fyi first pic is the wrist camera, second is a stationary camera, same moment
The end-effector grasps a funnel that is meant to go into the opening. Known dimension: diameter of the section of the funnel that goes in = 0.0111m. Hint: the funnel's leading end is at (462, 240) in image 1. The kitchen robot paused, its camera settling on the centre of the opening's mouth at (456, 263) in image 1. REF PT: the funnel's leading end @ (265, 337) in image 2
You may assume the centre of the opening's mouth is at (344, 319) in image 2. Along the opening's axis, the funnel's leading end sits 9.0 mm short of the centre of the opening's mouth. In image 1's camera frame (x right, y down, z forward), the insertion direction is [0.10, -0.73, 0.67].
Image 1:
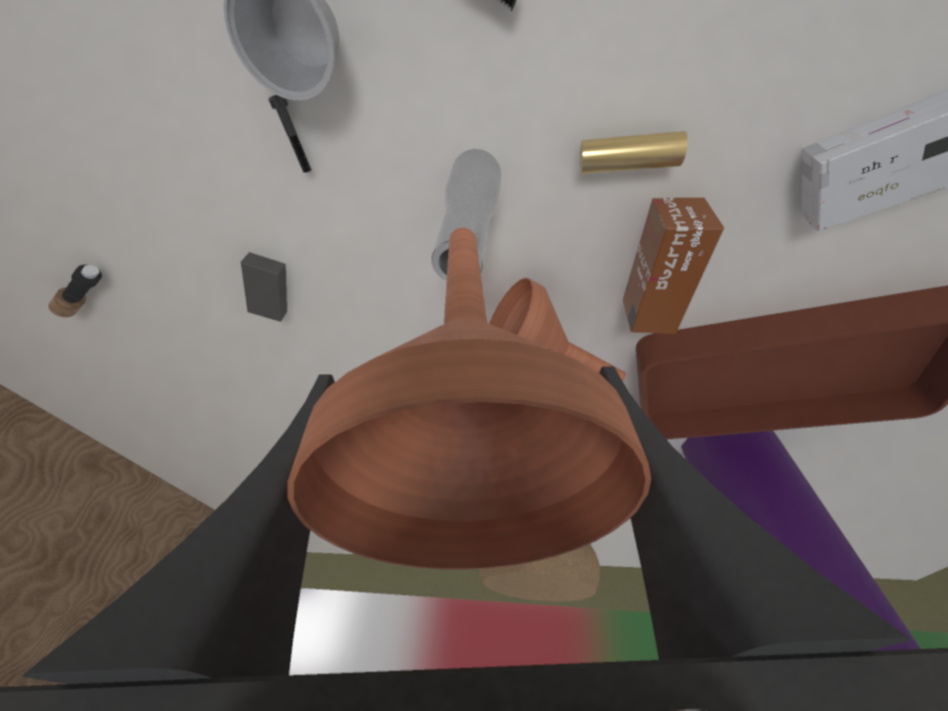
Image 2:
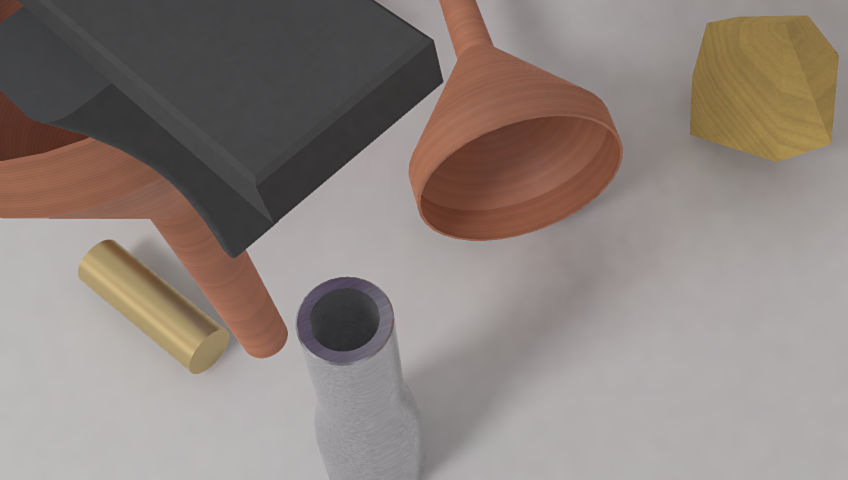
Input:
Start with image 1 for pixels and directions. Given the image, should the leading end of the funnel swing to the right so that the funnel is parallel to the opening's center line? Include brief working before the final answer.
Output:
Leading end at (462, 240)
50 mm back along its center line: (466, 339)
If it were straight, that would be at (439, 348)
The difference has a component of 23.7 px to the right
At about 4.12 px/mm, that's 23.7 / 4.12 = 5.8 mm
Its tail end leans asin(5.8 / 50) = 7° that way, so its leading end points to the left
Answer: yes

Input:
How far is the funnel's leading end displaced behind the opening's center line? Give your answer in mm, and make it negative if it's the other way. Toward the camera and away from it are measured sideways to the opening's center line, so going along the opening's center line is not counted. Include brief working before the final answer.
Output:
Image 1: leading end at (462, 240), opening at (456, 263)
Image 2: leading end at (265, 337), opening at (344, 319)
Let g be the gap along the axis, d the offset away from image 1's camera, and s the offset to the right in image 1
s ≈ 0.3 mm
In image 1 it looks -7.9 mm out along the axis: 0.57 g + 0.82 d = -7.9
In image 2 it looks -15.3 mm across the axis (right is positive): 0.95 d - 0.3 s = -15.3
Solving: g = 9.2 mm, d = -16.0 mm
Answer: -16.0

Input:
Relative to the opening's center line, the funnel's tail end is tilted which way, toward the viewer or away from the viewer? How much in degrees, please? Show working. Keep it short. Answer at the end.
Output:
If it were straight, the funnel would be seen about 32° from end-on
It's seen about 27° from end-on
Its tail end leans 32 - 27 = 5° toward the viewer, so its leading end points away from the viewer
Answer: toward, 5°
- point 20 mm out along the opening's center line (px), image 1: (449, 297)
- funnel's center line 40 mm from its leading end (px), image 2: (191, 219)
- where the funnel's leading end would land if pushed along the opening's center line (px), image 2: (272, 357)
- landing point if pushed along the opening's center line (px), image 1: (465, 226)

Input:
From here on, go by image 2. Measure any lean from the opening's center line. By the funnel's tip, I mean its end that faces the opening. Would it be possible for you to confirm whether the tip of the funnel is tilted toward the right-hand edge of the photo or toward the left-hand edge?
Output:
It is tilted toward the right-hand edge.

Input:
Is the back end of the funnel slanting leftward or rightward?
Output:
It slants leftward.
